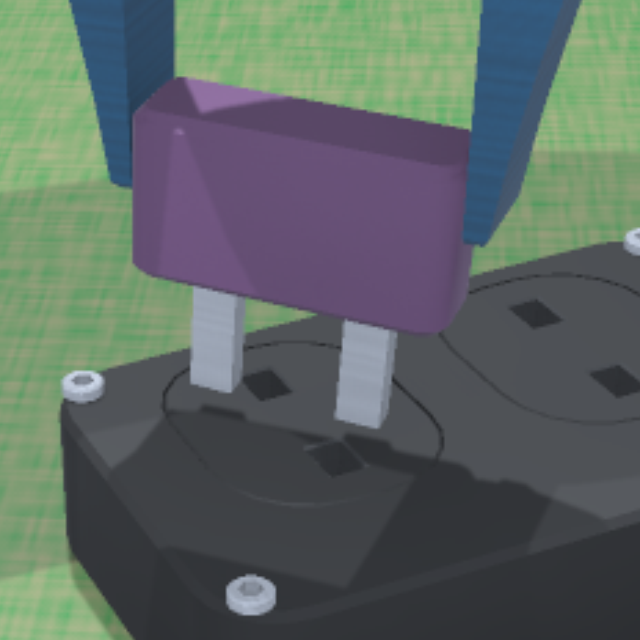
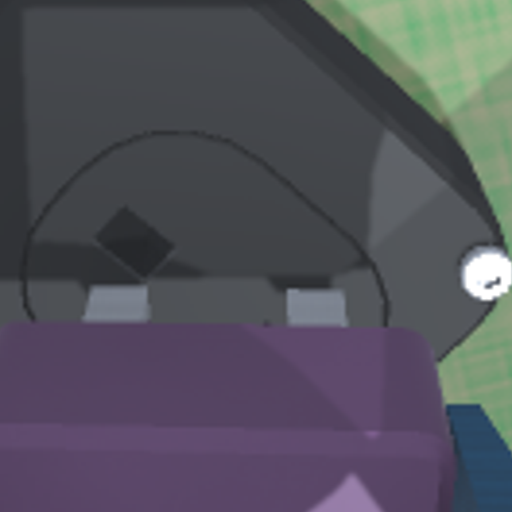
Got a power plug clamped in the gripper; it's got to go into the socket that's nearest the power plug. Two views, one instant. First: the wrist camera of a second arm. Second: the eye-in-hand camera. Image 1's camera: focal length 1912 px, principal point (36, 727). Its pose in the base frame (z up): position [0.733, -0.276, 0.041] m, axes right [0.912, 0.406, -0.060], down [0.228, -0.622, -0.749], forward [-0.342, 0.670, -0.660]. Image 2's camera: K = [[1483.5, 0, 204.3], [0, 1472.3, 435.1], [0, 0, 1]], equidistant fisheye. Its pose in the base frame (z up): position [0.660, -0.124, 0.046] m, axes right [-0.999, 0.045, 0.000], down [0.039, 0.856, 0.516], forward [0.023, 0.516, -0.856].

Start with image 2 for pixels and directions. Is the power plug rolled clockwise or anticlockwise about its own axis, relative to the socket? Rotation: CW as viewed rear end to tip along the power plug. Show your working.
Across its tip, its midline runs from (93, 300) to (342, 304)
Matched to the socket, that would run from (123, 223) to (307, 377)
So it's rolled about 42° anticlockwise
=> anticlockwise

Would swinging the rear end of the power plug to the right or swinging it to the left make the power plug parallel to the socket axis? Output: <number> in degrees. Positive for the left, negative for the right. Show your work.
Tip at (217, 302)
30 mm back along its center line: (206, 433)
If it were straight, that would be at (220, 438)
The difference has a component of 13.3 px to the left
At about 10.46 px/mm, that's 13.3 / 10.46 = 1.3 mm
Its rear end leans asin(1.3 / 30) = 2° that way, so its tip points to the right
=> -2

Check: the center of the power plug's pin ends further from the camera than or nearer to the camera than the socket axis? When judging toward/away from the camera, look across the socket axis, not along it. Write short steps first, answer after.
Image 2: tip at (217, 302), socket at (205, 301)
Image 1: tip at (287, 401), socket at (299, 418)
Let g be the gap along the axis, d the offset away from image 2's camera, and s the offset to the right in image 2
s ≈ 1.4 mm
In image 2 it looks 0.0 mm out along the axis: 0.44 g + 0.9 d - 0.01 s = 0.0
In image 1 it looks 2.4 mm out along the axis: 0.85 g + 0.51 d + 0.17 s = 2.4
Solving: g = 3.6 mm, d = -1.7 mm
=> nearer

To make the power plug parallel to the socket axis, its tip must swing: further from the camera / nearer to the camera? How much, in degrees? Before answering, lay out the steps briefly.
If it were straight, the power plug would be seen about 26° from end-on
It's seen about 25° from end-on
Its rear end leans 26 - 25 = 1° nearer to the camera, so its tip points further from the camera
=> nearer, 1 deg

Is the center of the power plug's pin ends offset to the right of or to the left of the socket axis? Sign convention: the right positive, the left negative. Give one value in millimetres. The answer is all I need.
1.4

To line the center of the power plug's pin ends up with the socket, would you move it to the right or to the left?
left
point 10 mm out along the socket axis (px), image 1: (302, 358)
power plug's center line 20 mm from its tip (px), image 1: (296, 276)
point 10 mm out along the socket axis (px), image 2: (206, 341)
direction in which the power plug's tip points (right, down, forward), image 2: [0.04, -0.50, 0.86]
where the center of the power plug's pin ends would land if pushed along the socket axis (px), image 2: (217, 288)
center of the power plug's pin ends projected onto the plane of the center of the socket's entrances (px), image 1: (286, 423)

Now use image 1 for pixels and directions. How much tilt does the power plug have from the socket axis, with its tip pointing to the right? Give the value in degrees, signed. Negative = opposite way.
-2
